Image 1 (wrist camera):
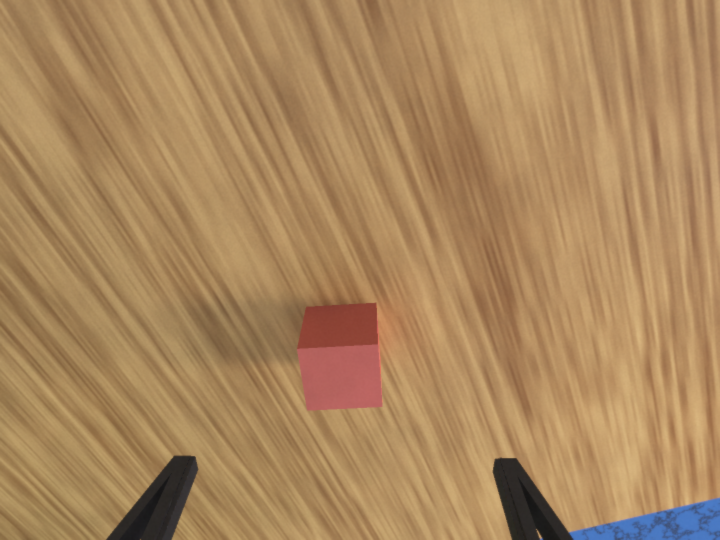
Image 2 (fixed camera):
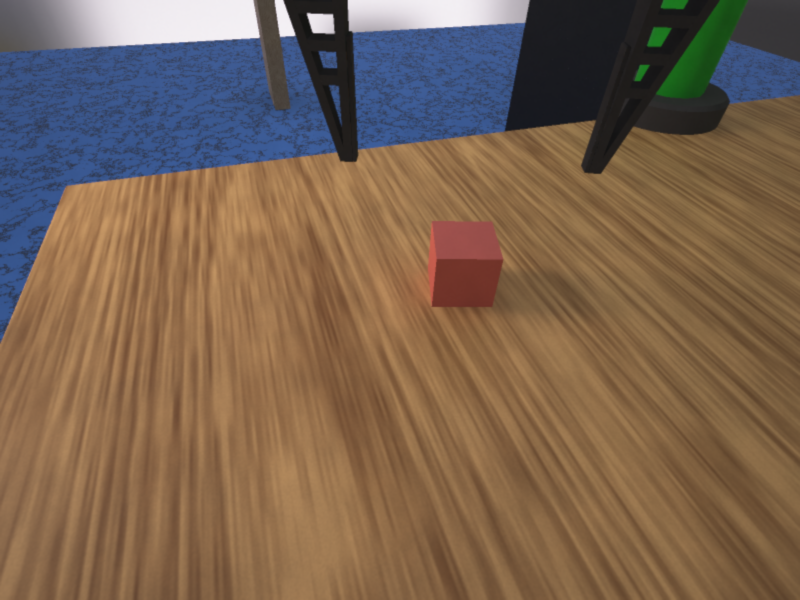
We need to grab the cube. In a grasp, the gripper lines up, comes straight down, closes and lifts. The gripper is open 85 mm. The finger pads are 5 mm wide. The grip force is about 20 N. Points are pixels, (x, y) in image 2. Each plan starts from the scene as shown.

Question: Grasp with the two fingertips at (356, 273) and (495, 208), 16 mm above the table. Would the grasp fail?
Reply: Yes.

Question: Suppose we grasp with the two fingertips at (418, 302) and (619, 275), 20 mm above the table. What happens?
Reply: The fingers miss it, and close on air.

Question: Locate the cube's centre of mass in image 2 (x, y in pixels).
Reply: (462, 264)
